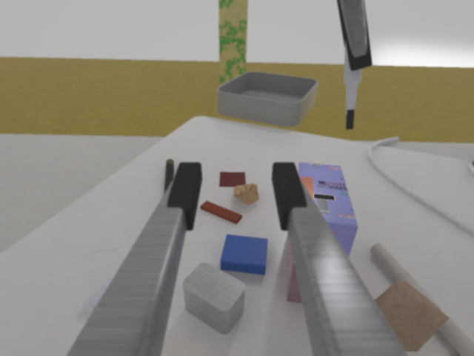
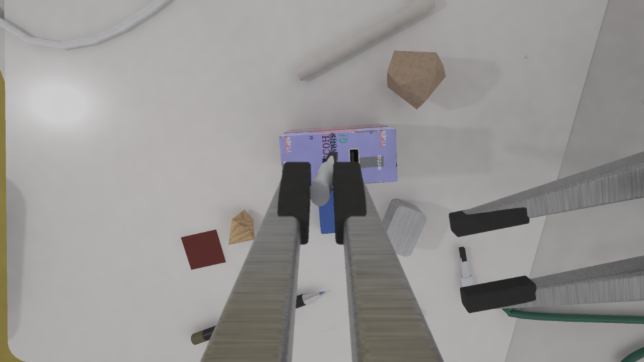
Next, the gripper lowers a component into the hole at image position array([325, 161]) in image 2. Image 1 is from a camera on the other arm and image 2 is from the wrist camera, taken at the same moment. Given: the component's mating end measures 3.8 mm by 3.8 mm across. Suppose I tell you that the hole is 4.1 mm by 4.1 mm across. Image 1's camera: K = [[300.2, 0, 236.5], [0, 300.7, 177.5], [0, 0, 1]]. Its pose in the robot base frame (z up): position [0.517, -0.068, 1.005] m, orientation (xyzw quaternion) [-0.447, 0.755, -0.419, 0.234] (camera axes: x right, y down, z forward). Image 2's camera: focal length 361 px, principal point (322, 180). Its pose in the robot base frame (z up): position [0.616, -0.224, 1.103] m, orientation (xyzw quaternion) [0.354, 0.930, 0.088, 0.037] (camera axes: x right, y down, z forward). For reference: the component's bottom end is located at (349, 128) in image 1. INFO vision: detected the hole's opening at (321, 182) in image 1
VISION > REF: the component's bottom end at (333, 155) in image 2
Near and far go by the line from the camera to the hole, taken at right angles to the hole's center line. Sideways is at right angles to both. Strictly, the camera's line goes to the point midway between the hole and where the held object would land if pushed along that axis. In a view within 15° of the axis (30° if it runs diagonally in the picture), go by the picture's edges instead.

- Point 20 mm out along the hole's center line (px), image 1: (327, 156)
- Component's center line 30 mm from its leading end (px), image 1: (352, 74)
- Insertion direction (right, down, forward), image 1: [-0.02, 0.84, 0.54]
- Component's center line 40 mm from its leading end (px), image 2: (322, 184)
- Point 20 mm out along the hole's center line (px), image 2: (326, 167)
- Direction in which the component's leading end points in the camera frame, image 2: [0.13, -0.33, 0.94]
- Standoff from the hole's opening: 41 mm
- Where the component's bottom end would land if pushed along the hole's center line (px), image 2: (331, 146)
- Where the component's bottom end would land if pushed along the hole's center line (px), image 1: (335, 187)
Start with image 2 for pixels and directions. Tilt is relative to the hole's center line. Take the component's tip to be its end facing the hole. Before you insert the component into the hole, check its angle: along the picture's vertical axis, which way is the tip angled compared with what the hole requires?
Up
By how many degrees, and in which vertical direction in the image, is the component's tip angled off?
8° up
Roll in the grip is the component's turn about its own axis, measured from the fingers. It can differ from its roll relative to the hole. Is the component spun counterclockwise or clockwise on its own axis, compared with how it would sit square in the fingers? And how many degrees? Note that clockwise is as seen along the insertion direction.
Hard to tell from this view: somewhere between 9 degrees clockwise and 27 degrees counterclockwise. I'd look again from closer, or from another side.
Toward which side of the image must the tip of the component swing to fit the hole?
Left
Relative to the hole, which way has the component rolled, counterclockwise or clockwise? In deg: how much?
Hard to tell from this view: somewhere between 34 degrees clockwise and 2 degrees counterclockwise. I'd look again from closer, or from another side.
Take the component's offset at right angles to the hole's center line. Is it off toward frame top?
Yes
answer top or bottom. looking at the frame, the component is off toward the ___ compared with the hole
top
